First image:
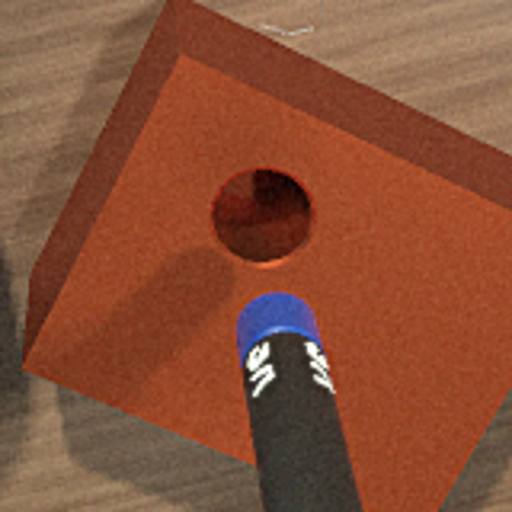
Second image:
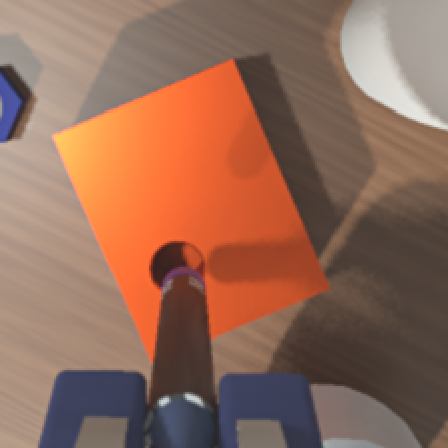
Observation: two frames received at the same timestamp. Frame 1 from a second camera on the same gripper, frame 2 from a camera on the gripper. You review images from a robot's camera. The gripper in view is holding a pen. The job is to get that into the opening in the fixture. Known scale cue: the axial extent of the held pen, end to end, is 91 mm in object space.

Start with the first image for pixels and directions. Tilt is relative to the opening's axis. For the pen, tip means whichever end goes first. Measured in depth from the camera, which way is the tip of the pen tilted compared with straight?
Toward the camera

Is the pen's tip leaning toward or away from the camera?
It's leaning toward the camera.

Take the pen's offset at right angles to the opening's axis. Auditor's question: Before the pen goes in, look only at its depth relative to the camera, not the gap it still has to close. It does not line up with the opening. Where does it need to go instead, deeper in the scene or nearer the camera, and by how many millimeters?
Nearer the camera, 1.9 mm

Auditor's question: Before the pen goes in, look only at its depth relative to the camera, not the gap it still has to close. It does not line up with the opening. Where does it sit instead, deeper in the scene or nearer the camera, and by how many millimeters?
Deeper in the scene, 1.9 mm

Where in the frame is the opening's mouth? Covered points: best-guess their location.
[262, 218]

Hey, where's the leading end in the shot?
[275, 325]

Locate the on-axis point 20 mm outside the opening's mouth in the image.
[279, 292]

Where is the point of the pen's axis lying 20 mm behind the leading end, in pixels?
[296, 429]

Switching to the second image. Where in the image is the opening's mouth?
[177, 268]

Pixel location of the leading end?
[183, 287]

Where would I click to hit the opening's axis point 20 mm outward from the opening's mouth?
[174, 291]

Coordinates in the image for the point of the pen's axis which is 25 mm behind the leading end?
[183, 317]

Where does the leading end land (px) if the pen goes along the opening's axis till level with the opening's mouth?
[186, 262]

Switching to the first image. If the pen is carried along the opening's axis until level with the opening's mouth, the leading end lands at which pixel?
[256, 236]
